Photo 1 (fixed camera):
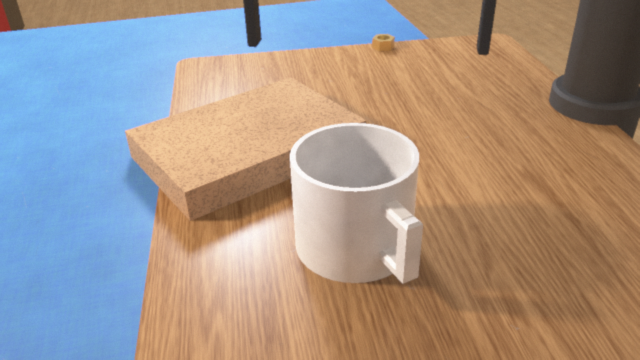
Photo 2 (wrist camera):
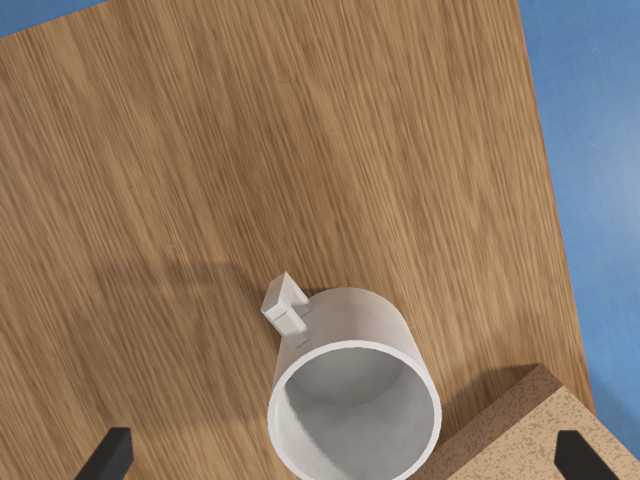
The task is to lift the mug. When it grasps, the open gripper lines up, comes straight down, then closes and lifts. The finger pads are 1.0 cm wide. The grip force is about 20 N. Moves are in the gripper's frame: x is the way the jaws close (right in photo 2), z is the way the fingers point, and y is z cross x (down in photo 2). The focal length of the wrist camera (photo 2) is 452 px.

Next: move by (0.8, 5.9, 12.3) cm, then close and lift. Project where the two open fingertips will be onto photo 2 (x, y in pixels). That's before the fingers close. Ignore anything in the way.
(248, 387) and (441, 388)

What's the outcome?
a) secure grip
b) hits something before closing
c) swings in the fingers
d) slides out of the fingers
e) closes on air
a
